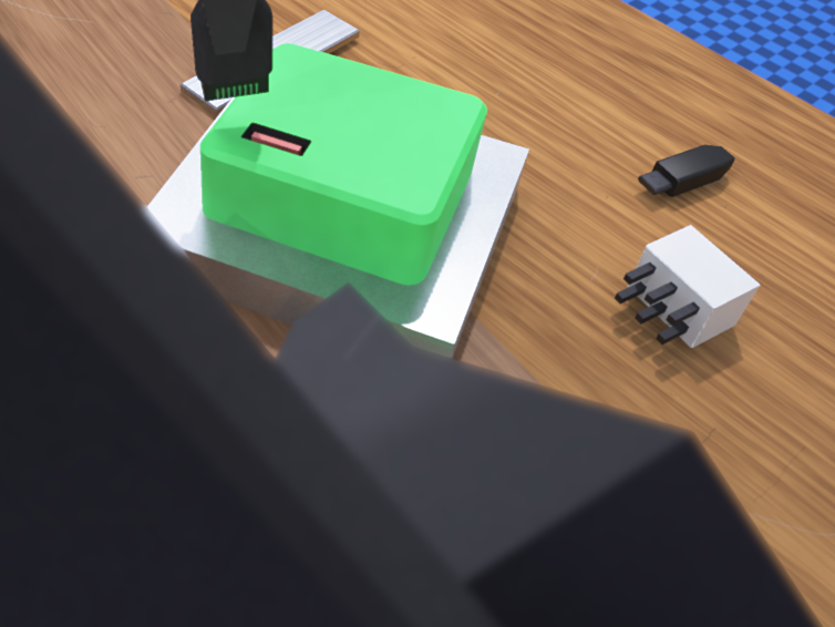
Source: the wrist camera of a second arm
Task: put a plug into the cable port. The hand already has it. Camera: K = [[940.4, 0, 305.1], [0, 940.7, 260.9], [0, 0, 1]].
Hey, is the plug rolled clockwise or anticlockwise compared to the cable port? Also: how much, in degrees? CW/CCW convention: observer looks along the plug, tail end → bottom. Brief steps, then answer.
Across its bottom, its midline runs from (202, 93) to (266, 84)
Matched to the cable port, that would run from (205, 79) to (264, 98)
So it's rolled about 36° anticlockwise
Answer: anticlockwise, 36°
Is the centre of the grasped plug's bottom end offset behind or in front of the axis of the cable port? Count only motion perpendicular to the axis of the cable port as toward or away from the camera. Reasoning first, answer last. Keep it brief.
Bottom at (235, 89), cable port at (276, 139)
Gap along the axis ≈ 10.1 mm
Pushed straight in, it lands at (235, 120)
Its miss has a component of 17.4 px away from the viewer
Scale that way ≈ 2.45 px/mm
Offset = 17.4 / 2.45 = 7.1 mm
Answer: behind
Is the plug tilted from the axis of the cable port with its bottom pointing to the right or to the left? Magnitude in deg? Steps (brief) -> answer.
Bottom at (235, 89)
10 mm back along its center line: (233, 59)
If it were straight, that would be at (235, 56)
The difference has a component of 1.3 px to the left
At about 4.06 px/mm, that's 1.3 / 4.06 = 0.3 mm
Its tail end leans asin(0.3 / 10) = 2° that way, so its bottom points to the right
Answer: right, 2°
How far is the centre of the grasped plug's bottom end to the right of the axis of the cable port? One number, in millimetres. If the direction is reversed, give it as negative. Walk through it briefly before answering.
Bottom at (235, 89), cable port at (276, 139)
Gap along the axis ≈ 10.1 mm
Pushed straight in, it lands at (235, 120)
Its miss has a component of 41.9 px to the left
Scale that way ≈ 3.84 px/mm
Offset = 41.9 / 3.84 = 10.9 mm
Answer: -10.9
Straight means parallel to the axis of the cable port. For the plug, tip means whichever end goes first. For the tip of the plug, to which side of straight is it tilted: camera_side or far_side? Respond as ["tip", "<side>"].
["tip", "far_side"]
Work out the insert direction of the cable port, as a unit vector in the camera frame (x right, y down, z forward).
[-0.06, 0.68, 0.73]
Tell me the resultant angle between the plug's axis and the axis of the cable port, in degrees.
7°
